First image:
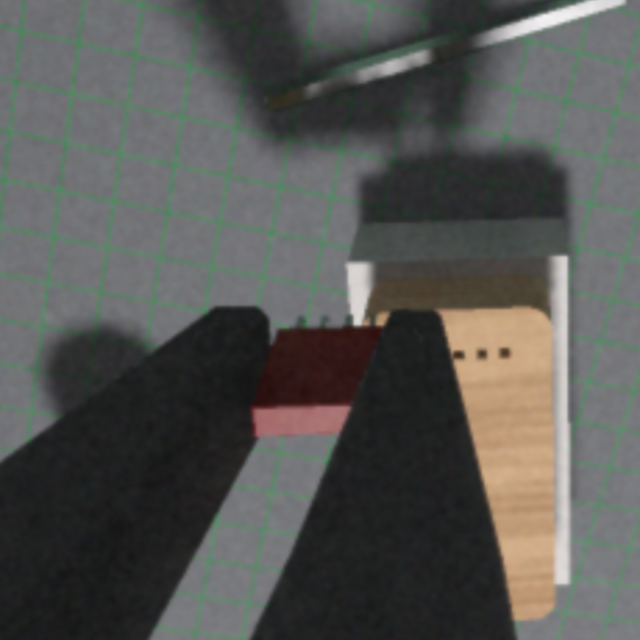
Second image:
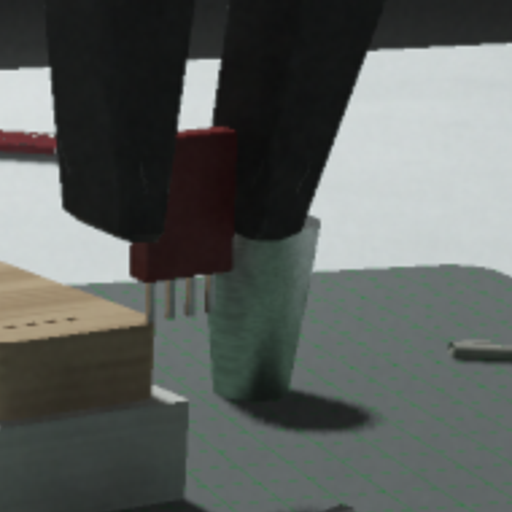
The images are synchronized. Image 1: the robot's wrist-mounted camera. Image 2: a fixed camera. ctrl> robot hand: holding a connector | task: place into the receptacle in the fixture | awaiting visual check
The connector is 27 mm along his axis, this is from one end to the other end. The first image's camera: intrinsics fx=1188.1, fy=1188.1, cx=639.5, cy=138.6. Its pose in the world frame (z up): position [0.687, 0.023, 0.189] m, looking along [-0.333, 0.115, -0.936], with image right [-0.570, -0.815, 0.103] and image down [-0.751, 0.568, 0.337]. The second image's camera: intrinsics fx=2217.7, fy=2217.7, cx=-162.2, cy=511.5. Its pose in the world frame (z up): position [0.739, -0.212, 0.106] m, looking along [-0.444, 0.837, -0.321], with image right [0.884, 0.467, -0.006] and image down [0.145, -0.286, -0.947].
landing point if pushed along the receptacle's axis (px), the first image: [338, 317]
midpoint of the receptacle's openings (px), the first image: [470, 354]
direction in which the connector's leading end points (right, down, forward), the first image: [-0.12, -0.34, 0.93]
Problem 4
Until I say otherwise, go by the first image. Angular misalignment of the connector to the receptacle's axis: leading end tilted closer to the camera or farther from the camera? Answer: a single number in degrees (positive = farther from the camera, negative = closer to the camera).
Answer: 0
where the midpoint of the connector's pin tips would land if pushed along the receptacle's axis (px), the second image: [179, 318]
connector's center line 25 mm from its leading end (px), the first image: [315, 410]
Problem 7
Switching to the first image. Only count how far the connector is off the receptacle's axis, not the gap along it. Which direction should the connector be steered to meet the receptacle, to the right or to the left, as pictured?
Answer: It should be steered to the right.
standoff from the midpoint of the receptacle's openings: 0 mm
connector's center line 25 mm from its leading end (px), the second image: [184, 148]
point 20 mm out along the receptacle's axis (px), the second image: [45, 188]
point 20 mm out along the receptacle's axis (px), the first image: [465, 428]
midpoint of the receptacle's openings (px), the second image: [42, 323]
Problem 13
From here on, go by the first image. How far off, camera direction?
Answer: 3 mm too close to the camera.
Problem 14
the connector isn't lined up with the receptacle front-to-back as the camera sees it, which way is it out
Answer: forward, toward the camera
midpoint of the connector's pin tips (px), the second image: [179, 317]
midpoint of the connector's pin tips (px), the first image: [337, 318]
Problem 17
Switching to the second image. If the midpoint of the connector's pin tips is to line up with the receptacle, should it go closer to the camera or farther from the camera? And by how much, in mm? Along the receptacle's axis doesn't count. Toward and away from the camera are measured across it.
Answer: closer, 5 mm
